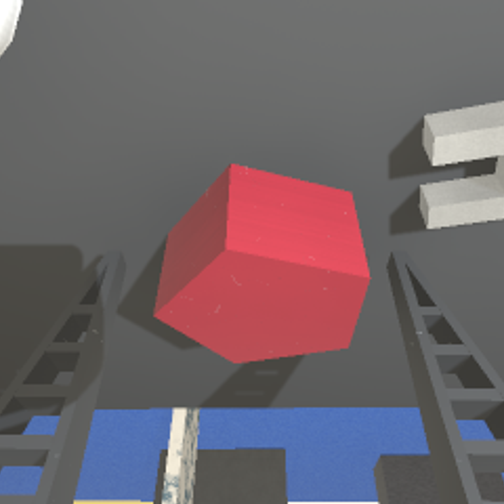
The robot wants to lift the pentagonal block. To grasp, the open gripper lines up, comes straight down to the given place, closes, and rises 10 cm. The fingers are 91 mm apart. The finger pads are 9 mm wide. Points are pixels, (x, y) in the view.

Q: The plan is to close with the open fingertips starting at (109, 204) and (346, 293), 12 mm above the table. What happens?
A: It's held firmly, and lifts cleanly.
